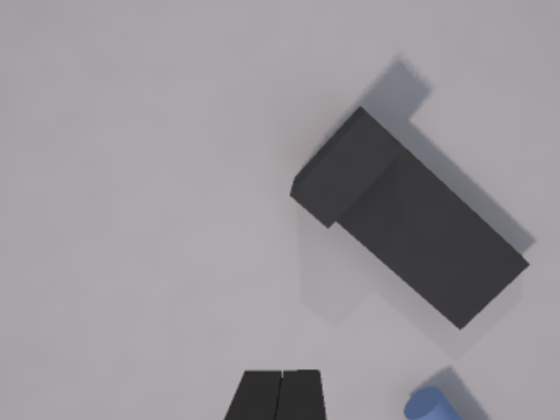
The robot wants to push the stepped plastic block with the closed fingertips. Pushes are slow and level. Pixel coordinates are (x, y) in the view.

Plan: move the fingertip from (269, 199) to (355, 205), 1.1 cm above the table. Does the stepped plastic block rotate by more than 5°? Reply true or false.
true
